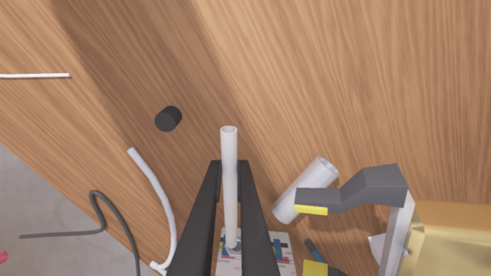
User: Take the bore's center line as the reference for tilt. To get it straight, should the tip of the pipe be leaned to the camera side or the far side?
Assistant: Lean it 5.1° to the camera side.
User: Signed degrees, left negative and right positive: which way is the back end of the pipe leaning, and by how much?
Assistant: -4.0°
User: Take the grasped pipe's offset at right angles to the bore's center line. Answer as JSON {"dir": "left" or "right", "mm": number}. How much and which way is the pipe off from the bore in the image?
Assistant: {"dir": "left", "mm": 6}
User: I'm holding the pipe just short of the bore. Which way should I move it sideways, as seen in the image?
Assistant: Right.
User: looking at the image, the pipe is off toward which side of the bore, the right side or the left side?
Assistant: the left side
